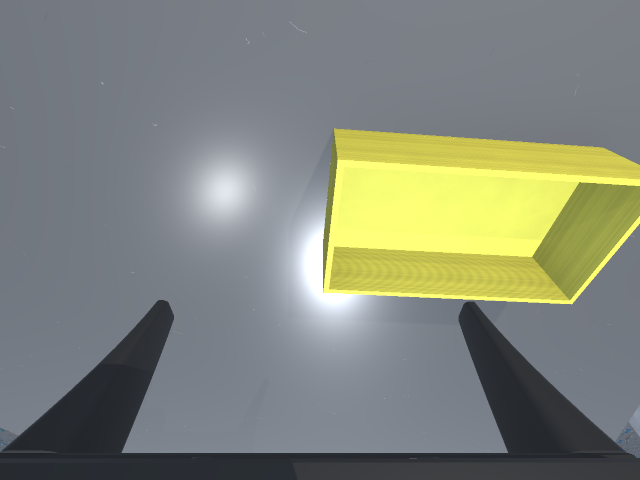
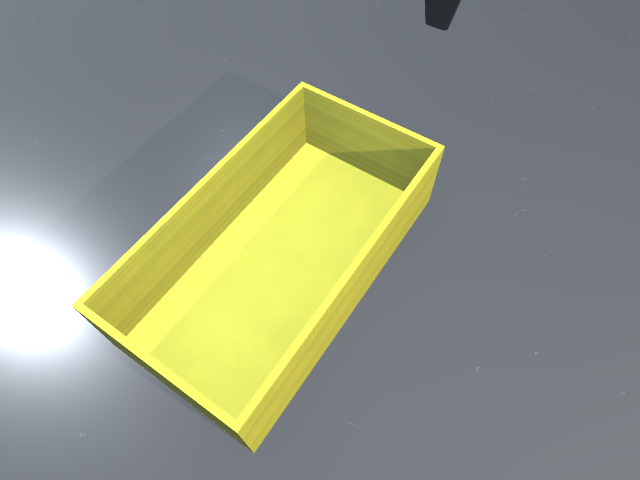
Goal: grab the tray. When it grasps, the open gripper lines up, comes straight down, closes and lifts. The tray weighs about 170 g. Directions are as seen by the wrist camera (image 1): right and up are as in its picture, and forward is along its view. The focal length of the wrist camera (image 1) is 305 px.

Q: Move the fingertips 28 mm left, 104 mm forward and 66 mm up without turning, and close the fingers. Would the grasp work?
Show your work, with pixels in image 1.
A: Open fingertips: (205, 171) and (345, 173)
Their height above the table: 31 mm
Way in: clear.
The fingers overlap it by 25 mm from their tips.
Width at the pads: 4 mm
Once gripped, the pads press on it head-on.
Weight: about 170 g
Center of mass: (456, 216), 103 mm horizontally from the middle of where it's gripped
The pads can hold that.
Answer: Yes.
